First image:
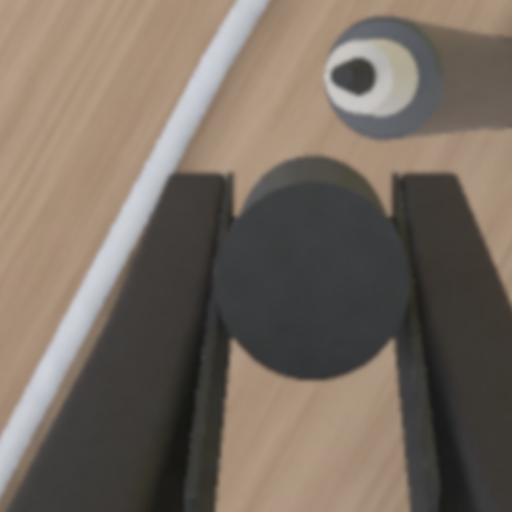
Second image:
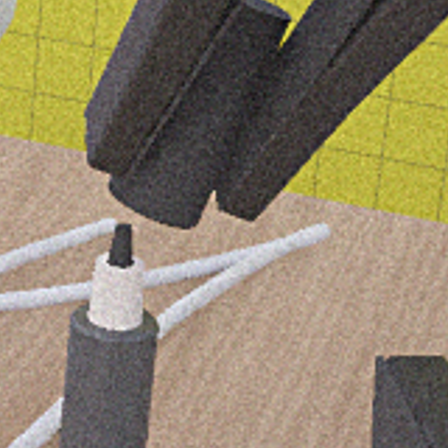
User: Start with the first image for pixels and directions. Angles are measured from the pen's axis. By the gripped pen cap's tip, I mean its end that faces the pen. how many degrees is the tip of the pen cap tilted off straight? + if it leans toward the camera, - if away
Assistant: -18°

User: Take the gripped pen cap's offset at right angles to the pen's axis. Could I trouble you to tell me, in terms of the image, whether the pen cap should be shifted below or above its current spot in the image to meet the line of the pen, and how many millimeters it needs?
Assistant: Above, 13 mm

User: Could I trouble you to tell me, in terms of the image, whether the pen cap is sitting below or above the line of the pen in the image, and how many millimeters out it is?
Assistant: Below, 13 mm

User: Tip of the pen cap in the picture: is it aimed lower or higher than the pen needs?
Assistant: higher
